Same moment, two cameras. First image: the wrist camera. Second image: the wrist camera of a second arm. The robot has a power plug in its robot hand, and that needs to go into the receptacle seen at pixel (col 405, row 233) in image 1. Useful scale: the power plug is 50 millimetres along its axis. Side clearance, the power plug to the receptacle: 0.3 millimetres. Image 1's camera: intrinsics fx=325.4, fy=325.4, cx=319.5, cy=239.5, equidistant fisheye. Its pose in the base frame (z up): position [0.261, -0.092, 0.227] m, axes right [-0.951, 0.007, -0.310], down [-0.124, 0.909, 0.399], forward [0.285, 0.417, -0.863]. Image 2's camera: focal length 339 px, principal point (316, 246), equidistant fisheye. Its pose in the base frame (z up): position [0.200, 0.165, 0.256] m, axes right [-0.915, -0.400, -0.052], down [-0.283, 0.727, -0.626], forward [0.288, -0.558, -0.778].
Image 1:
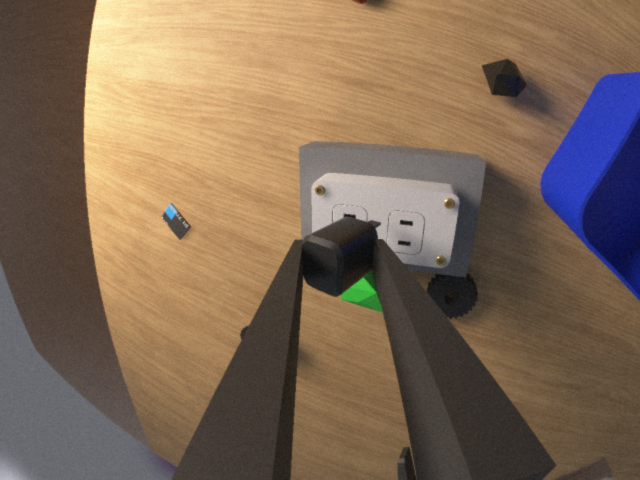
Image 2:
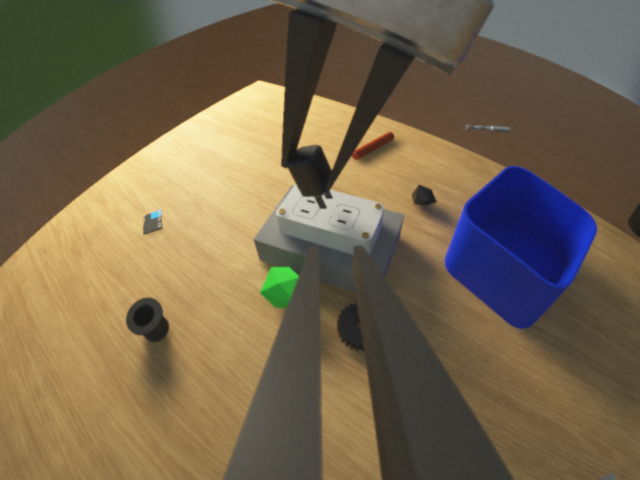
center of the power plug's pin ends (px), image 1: (375, 232)
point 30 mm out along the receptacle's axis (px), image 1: (400, 256)
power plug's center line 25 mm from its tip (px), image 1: (350, 248)
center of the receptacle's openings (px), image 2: (344, 216)
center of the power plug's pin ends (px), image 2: (326, 203)
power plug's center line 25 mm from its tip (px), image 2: (315, 179)
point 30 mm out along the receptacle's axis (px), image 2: (344, 189)
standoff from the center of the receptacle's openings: 7.8 mm
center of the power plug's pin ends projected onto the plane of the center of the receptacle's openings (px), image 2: (326, 210)
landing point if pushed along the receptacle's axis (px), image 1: (377, 227)
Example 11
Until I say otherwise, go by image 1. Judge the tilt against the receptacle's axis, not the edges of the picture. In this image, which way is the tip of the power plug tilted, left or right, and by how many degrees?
Right, 20 degrees
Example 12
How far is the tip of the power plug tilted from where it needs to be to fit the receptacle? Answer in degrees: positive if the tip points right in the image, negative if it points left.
+20°
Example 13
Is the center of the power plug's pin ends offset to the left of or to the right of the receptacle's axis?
left
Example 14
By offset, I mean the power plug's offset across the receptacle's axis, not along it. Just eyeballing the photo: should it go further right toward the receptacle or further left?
It should go further right.
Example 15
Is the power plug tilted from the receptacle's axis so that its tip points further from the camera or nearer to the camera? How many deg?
4° nearer
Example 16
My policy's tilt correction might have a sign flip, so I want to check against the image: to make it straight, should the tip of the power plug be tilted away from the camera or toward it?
The tip should be tilted away from the camera.
